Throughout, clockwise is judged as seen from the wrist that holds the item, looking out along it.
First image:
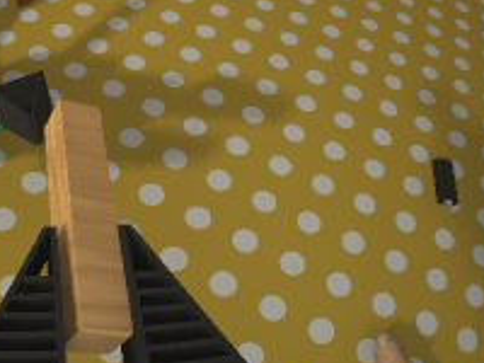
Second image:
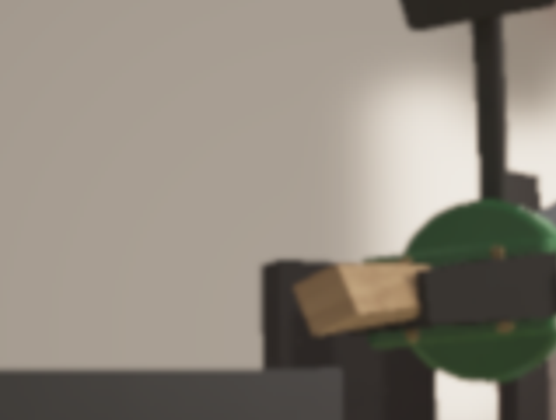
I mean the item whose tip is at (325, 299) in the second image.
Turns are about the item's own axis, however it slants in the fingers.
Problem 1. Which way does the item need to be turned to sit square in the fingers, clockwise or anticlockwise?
Anticlockwise
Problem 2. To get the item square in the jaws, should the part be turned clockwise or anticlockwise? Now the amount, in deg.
Anticlockwise, 19 degrees
